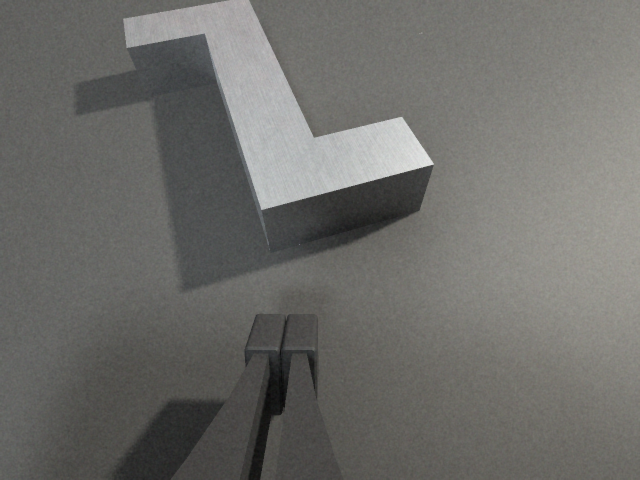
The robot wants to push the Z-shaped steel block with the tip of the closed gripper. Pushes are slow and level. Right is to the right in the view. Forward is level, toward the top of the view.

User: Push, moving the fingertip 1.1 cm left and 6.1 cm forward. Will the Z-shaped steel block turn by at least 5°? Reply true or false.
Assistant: false
